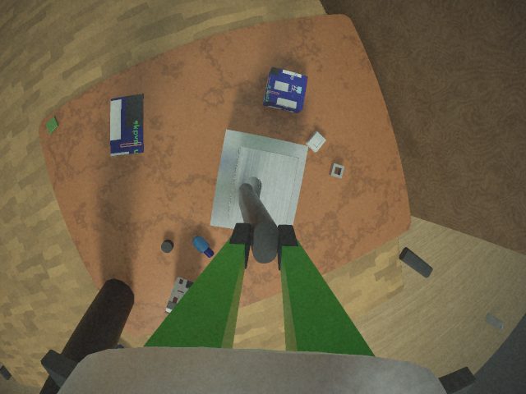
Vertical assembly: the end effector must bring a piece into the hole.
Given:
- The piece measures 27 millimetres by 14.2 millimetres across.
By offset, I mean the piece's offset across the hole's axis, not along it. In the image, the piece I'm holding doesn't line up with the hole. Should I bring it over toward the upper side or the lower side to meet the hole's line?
upper

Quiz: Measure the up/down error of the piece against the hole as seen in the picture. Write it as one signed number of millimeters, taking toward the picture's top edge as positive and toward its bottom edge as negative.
-4.0 mm

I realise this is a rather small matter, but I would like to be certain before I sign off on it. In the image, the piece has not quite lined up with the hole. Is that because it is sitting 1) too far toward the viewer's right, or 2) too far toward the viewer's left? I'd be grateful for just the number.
2

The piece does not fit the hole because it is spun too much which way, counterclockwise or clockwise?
counterclockwise

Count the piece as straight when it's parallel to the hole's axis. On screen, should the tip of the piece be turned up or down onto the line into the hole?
down

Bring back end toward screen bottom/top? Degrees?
Toward screen top, 6°

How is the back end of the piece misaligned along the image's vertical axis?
Tilted down
